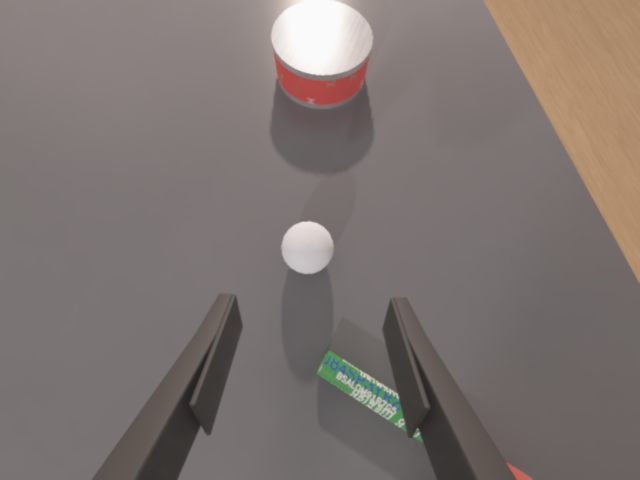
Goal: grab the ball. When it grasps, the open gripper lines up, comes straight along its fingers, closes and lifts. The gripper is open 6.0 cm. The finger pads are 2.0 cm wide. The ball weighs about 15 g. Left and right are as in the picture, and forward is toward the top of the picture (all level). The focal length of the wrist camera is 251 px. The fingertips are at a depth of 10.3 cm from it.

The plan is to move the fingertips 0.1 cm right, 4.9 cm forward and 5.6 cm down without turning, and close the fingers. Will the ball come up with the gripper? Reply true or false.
true

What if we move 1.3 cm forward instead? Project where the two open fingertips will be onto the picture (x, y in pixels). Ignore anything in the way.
(242, 279) and (383, 282)

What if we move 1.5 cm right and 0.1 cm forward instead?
(277, 309) and (422, 312)

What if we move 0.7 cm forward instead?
(241, 293) and (384, 296)

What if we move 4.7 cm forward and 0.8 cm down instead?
(253, 212) and (374, 215)
